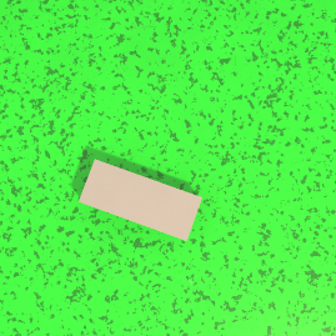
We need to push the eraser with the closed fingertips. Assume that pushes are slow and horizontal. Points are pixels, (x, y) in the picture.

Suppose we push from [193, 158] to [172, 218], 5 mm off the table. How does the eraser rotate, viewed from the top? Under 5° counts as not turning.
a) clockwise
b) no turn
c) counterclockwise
a

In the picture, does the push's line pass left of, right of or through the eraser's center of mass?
Right of it

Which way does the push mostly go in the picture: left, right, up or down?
down
